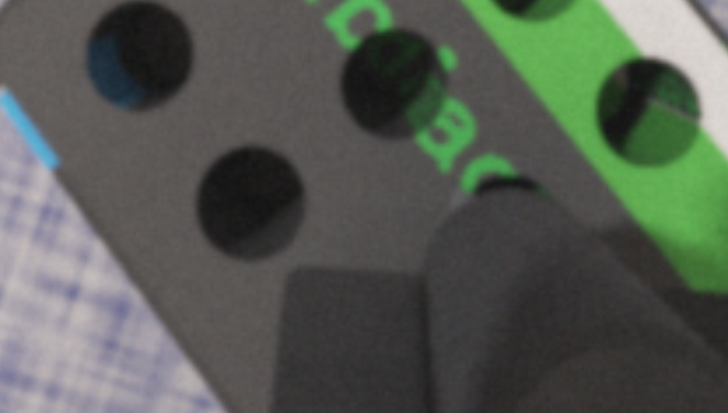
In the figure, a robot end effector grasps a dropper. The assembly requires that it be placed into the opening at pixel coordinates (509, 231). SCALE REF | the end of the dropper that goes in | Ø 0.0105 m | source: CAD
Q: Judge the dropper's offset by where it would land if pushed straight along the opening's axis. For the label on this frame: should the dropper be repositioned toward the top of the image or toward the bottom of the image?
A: Bottom
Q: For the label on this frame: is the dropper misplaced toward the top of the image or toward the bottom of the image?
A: Top
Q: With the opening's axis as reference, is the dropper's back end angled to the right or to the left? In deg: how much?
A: 0 deg
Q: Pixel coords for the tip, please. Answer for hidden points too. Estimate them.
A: (460, 197)
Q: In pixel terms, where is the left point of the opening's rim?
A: (454, 232)
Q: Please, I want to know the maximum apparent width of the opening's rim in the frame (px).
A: 117
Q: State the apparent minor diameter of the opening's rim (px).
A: 110
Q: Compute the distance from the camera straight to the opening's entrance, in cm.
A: 17.9 cm
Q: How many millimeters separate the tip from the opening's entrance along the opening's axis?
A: Hard to tell from nearly end-on: probably 2 to 21 mm. A look from the side would help.
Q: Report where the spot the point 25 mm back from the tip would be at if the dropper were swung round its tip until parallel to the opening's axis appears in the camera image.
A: (481, 241)
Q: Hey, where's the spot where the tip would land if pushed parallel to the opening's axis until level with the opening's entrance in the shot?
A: (453, 185)
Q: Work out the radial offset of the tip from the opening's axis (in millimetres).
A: 8.5
